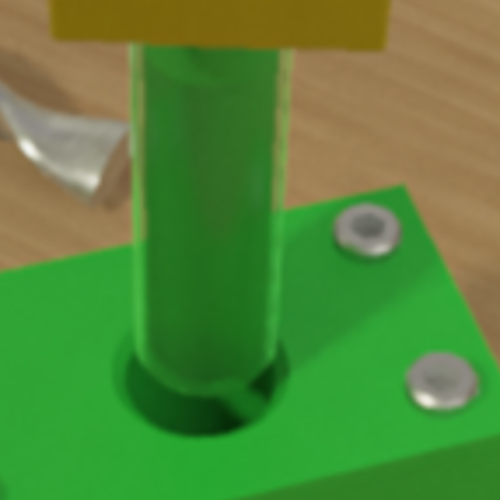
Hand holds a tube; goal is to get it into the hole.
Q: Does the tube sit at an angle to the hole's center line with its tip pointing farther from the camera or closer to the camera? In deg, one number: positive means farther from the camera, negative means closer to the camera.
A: 0

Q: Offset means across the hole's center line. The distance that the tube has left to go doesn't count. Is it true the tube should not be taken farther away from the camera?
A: Yes

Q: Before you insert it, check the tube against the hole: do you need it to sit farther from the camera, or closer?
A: Closer

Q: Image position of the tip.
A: [205, 347]

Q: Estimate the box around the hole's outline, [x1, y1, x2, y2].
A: [124, 312, 276, 429]

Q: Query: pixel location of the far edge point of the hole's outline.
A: [201, 312]

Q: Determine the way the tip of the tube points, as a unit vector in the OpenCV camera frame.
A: [-0.03, 0.63, 0.78]

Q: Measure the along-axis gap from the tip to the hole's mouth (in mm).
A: 1.5

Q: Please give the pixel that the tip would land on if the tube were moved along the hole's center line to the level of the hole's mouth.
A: [205, 359]

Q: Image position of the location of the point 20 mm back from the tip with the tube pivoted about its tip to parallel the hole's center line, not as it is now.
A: [208, 170]

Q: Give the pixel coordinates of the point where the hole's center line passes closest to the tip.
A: [200, 357]
